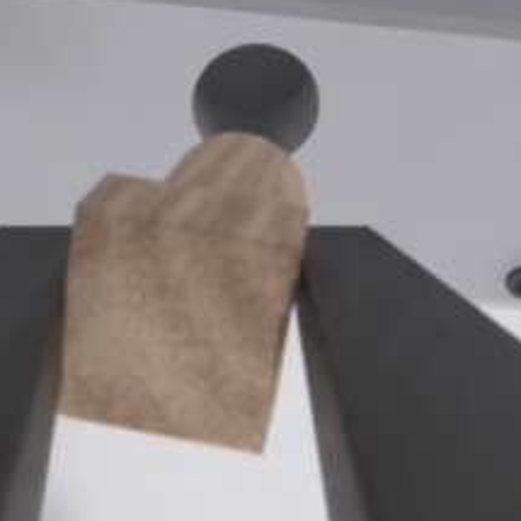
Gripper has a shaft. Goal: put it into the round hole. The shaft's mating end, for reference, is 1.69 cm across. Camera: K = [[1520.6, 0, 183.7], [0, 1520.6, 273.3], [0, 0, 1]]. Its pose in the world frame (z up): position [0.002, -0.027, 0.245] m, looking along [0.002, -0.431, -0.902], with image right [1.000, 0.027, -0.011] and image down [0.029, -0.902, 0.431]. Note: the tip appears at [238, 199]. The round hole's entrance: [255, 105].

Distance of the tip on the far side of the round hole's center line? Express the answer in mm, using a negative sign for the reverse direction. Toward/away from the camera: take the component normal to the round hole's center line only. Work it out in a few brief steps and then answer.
Tip at [238, 199], round hole at [255, 105]
Gap along the axis ≈ 27.2 mm
Pushed straight in, it lands at [234, 121]
Its miss has a component of 14.7 px away from the camera
Scale that way ≈ 6.99 px/mm
Offset = 14.7 / 6.99 = 2.1 mm
=> 2.1

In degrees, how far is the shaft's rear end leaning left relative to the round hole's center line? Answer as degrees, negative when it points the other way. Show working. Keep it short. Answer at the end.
Tip at [238, 199]
50 mm back along its center line: [177, 318]
If it were straight, that would be at [250, 414]
The difference has a component of 64.2 px left
At about 11.22 px/mm, that's 64.2 / 11.22 = 5.7 mm
Its rear end leans asin(5.7 / 50) = 7° that way, so its tip points right
=> 7

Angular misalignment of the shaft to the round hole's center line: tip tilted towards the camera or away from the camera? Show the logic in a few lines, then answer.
Tip at [238, 199]
50 mm back along its center line: [177, 318]
If it were straight, that would be at [250, 414]
The difference has a component of 93.8 px towards the camera
At about 9.84 px/mm, that's 93.8 / 9.84 = 9.5 mm
Its rear end leans asin(9.5 / 50) = 11° that way, so its tip points away from the camera
=> away

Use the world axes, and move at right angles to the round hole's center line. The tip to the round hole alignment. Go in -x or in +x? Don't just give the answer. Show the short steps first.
Move right ≈ 3.1 mm, along [0.99, 0.11, 0.00]
Move away from the camera ≈ -2.1 mm, along [0.11, -0.99, 0.00]
x: 3.1 × 0.99 + -2.1 × 0.11 = 2.8 mm
=> +x

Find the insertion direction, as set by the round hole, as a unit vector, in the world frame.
[0.00, 0.00, -1.00]

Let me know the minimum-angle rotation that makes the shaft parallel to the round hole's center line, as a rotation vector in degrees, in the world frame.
[10, 8, 0]

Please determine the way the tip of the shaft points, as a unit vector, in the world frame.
[0.14, -0.18, -0.97]
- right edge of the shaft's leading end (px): [291, 196]
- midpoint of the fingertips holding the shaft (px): [184, 247]
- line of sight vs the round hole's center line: 19°
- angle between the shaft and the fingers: 10°
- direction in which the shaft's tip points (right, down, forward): [0.14, -0.26, 0.96]
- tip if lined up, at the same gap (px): [262, 181]
